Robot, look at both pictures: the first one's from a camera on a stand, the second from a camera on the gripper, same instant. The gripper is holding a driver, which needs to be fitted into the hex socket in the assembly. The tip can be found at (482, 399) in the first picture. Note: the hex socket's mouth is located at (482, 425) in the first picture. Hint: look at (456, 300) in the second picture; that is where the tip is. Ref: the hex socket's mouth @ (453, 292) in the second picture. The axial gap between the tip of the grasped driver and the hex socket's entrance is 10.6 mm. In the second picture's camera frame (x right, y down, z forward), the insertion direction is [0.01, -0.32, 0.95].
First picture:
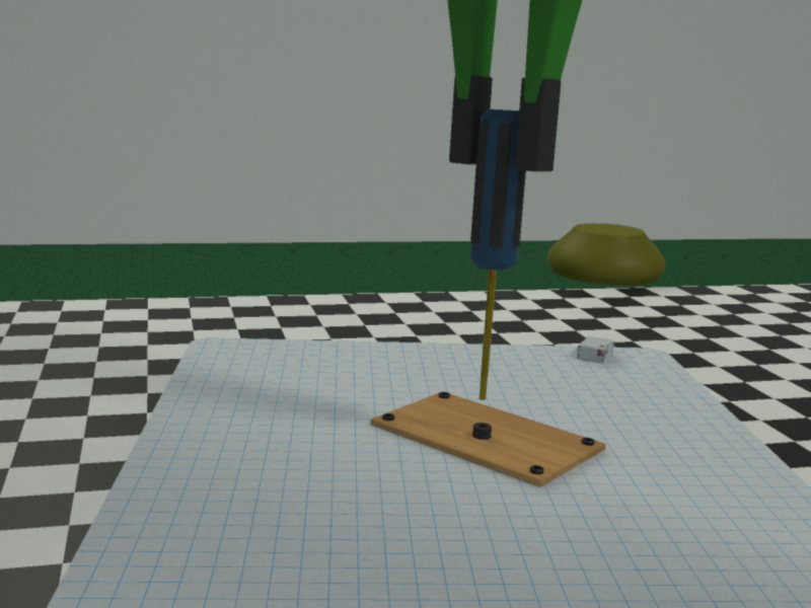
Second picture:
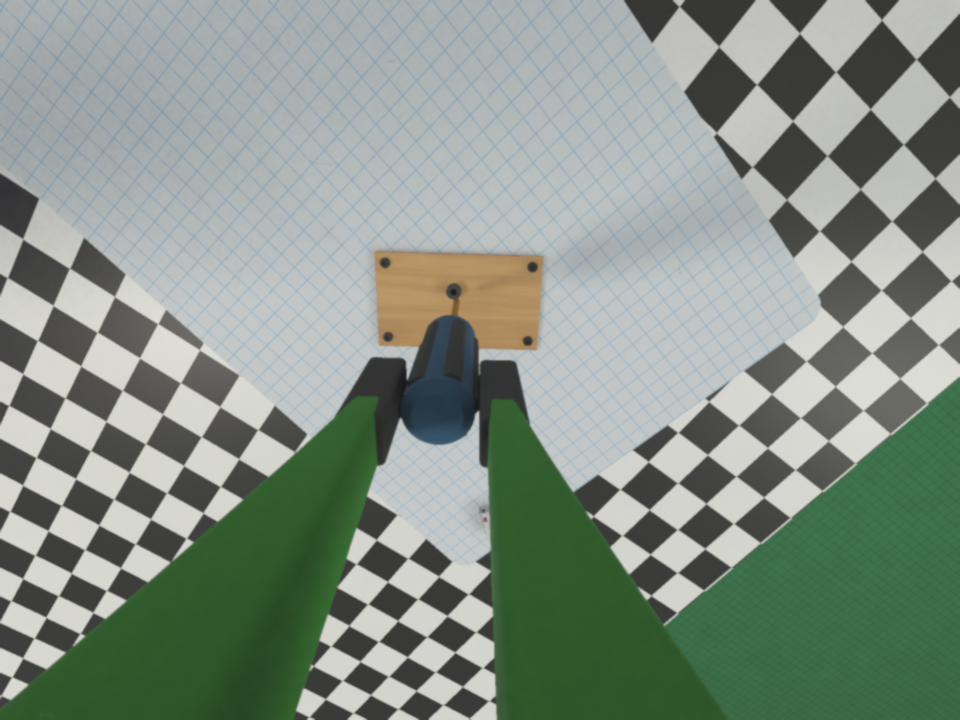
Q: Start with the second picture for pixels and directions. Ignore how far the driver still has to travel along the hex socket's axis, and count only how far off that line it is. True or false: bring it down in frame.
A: False

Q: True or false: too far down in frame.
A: True

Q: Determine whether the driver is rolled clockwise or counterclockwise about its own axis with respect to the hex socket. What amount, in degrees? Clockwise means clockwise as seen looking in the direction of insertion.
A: Hard to tell from this view: probably between 23.0° clockwise and 15.0° counterclockwise. A closer look or another angle would help.

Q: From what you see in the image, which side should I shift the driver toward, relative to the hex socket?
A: The left

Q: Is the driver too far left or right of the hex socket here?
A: right

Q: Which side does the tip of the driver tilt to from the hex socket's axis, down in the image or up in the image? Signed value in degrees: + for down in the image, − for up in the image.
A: -2.6

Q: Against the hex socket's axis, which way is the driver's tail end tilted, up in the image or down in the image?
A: down

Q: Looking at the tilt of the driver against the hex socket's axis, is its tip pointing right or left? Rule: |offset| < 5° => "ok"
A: ok
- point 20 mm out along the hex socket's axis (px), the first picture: (485, 380)
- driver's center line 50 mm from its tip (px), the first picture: (491, 282)
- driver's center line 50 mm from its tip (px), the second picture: (451, 331)
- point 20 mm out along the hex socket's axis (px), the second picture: (450, 299)
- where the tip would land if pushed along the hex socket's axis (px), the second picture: (458, 296)
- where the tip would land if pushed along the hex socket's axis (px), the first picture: (480, 422)

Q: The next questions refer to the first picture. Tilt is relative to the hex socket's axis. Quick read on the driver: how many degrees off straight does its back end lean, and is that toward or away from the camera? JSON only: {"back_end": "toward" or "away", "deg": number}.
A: {"back_end": "away", "deg": 2.7}

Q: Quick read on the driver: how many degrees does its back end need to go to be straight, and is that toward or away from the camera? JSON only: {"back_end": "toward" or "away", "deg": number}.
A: {"back_end": "toward", "deg": 2.7}
